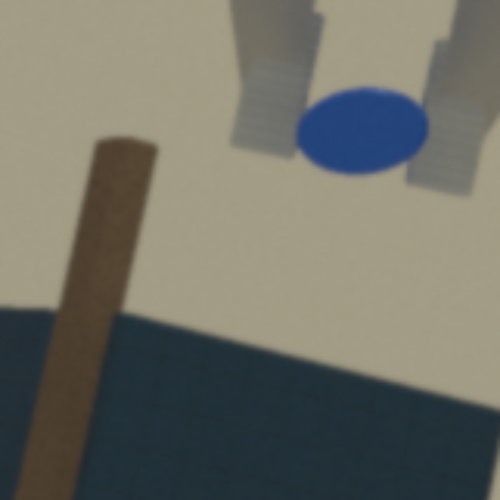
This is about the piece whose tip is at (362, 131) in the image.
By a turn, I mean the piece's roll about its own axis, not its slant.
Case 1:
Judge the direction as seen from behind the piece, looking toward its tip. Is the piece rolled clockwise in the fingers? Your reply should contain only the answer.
yes
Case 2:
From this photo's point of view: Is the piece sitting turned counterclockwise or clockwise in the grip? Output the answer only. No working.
counterclockwise
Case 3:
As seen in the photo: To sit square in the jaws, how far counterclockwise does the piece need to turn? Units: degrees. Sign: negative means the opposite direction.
-19
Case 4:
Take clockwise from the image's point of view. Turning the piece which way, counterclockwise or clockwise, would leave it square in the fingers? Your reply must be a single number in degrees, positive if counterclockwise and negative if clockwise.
-19
